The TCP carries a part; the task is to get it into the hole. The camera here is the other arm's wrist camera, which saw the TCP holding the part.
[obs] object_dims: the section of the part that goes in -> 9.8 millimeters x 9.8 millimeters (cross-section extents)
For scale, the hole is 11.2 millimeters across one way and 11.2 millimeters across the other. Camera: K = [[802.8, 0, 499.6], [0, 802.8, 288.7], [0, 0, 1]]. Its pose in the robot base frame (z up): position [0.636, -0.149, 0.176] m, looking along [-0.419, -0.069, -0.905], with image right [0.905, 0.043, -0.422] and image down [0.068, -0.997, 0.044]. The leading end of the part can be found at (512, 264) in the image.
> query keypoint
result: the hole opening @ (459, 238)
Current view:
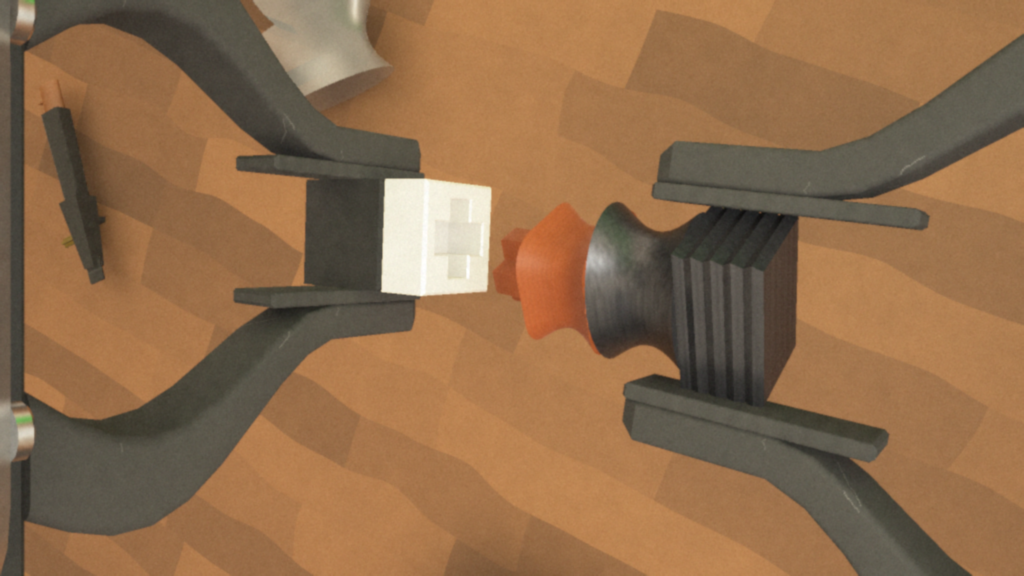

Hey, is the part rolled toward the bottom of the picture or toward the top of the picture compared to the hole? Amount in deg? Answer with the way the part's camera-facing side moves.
30° down

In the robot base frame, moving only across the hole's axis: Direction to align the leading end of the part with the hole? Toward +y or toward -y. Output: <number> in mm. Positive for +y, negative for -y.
3

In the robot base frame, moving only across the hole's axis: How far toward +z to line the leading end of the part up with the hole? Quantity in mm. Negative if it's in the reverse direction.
2

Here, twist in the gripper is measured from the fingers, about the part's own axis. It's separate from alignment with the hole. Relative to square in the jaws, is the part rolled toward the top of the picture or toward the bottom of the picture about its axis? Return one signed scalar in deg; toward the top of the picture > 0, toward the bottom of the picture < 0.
-30

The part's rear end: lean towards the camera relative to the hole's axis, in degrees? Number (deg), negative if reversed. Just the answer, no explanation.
0

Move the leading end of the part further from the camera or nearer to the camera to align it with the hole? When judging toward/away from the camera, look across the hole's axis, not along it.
nearer

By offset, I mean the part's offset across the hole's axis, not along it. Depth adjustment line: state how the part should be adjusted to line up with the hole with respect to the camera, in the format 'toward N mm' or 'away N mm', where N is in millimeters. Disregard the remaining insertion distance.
toward 2 mm

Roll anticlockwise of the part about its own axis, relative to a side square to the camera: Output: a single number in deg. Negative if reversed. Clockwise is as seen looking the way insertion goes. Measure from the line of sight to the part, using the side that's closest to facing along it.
36

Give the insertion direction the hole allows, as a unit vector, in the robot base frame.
[-0.99, 0.00, -0.15]

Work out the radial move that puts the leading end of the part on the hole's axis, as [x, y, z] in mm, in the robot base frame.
[-0.2, 3.1, 1.5]

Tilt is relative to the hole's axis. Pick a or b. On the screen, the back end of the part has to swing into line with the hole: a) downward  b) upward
b

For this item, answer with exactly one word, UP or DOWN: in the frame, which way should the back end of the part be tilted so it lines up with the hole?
UP

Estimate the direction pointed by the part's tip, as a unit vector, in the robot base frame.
[-0.98, 0.09, -0.15]

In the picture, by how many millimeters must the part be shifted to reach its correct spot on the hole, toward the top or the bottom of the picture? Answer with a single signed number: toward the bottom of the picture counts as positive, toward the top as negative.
-3 mm

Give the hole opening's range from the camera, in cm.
11.4 cm

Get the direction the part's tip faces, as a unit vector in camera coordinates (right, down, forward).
[-0.82, -0.17, 0.54]

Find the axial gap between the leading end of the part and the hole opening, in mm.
8

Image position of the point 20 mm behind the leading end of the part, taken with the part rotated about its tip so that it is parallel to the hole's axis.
(647, 273)

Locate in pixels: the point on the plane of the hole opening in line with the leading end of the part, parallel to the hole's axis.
(465, 260)

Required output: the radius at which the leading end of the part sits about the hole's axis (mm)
4

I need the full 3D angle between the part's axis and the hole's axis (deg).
5
